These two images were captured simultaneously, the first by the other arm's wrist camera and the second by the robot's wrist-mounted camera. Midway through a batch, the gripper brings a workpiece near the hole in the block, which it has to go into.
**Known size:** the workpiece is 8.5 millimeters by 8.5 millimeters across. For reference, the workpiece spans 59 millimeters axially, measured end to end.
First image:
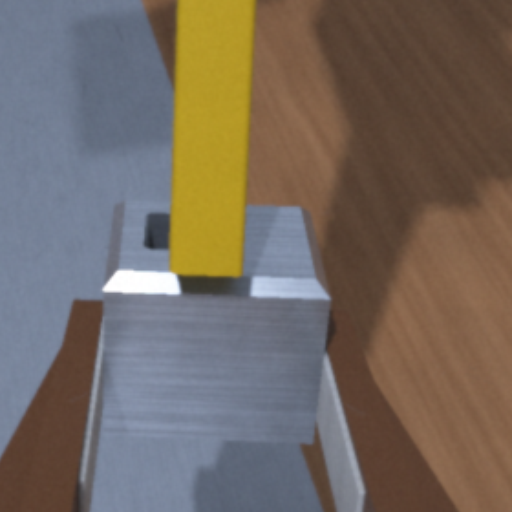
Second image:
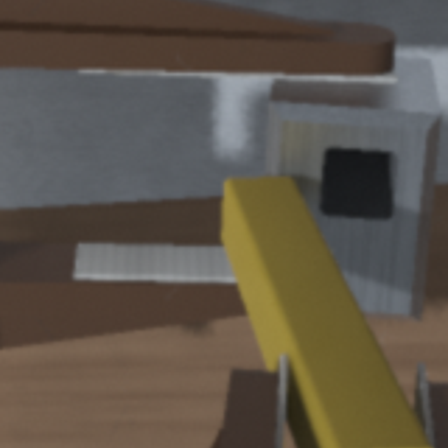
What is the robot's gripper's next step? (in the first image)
Swing the workpiece's back end 13.1° to the near side, pivoting on its tip. Move the workpiece 3.4 mm left and 11.7 mm to the far side. Then guide it straight in.
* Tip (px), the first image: (204, 262)
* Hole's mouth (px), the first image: (178, 231)
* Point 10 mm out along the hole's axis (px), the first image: (181, 164)
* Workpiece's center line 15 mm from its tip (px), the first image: (209, 139)
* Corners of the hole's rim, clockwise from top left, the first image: (145, 212), (211, 215), (213, 251), (143, 248)
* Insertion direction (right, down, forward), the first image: [-0.02, 0.91, 0.42]
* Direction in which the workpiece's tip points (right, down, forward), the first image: [-0.02, 0.98, 0.20]
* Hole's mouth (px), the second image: (358, 184)
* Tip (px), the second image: (258, 210)
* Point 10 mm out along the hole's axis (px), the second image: (359, 216)
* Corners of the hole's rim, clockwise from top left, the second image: (324, 146), (399, 151), (392, 221), (318, 215)
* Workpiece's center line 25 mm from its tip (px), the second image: (299, 305)
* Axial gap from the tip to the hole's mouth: 3.2 mm
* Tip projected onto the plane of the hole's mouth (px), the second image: (259, 200)
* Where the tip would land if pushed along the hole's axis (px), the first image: (203, 284)
